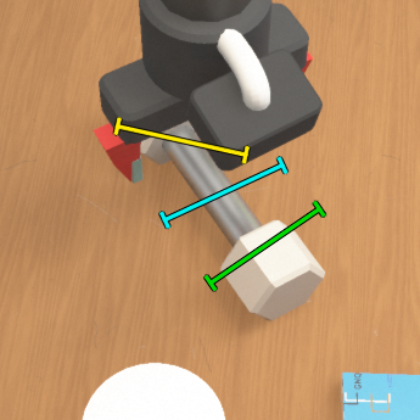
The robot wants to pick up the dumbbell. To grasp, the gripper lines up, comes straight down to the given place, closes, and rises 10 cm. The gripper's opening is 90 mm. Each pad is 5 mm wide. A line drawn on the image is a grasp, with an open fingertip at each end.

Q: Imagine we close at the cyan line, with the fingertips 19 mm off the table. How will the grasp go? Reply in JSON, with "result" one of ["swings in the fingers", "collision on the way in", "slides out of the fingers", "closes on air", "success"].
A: {"result": "success"}
